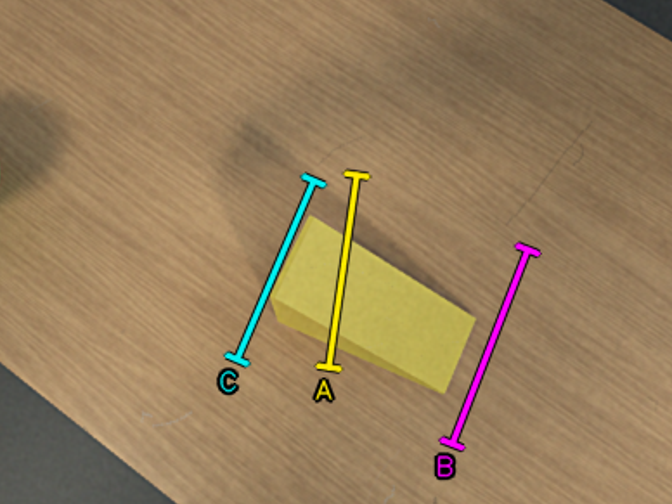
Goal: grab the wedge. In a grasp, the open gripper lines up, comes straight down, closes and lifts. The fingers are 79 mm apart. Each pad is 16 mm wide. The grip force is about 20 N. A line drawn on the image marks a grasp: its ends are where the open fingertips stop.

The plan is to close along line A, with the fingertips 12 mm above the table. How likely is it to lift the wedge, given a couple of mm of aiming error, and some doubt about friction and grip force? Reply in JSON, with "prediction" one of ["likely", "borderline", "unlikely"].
{"prediction": "likely"}
